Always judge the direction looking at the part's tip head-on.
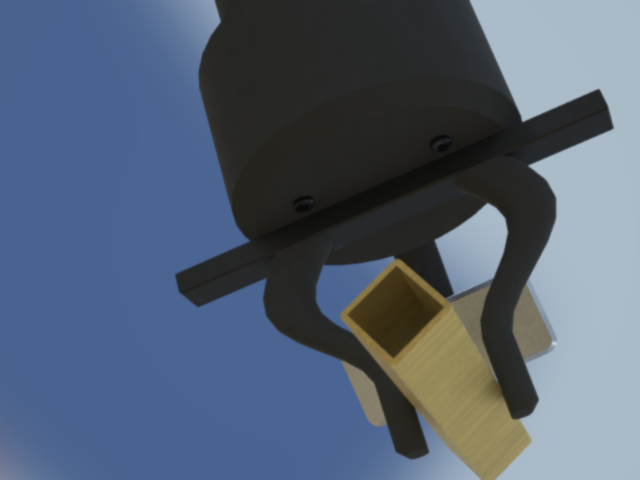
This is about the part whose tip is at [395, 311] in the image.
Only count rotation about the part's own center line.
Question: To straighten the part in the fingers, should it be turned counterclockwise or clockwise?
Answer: Clockwise
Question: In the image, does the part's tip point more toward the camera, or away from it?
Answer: Toward
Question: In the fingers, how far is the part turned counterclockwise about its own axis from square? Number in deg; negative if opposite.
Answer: +26
